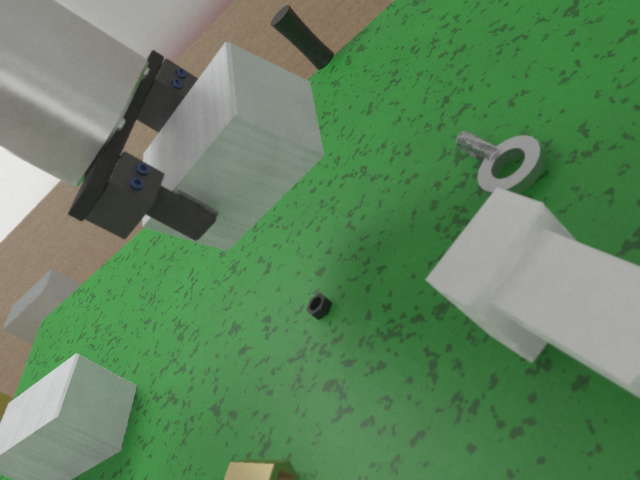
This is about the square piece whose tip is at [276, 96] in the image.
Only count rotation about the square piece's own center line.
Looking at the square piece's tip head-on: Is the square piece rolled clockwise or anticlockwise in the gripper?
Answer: anticlockwise

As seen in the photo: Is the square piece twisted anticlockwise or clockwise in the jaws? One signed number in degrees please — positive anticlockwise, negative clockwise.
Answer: 16

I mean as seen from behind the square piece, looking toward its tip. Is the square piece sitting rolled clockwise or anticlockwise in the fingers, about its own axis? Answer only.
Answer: clockwise

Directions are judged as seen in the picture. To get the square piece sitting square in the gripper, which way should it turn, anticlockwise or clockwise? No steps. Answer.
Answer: clockwise
